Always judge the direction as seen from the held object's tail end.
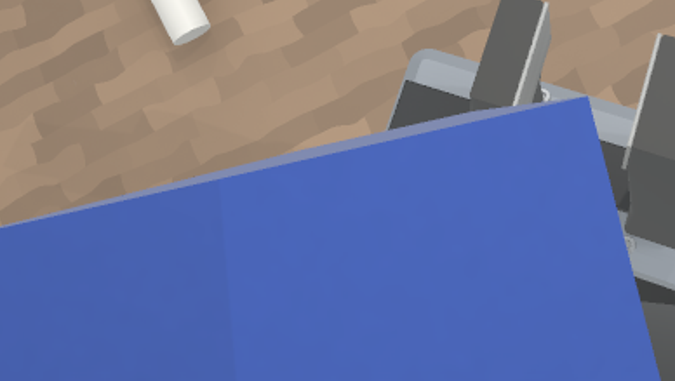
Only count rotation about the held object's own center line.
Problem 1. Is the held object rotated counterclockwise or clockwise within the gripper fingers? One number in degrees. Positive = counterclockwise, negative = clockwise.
17.7
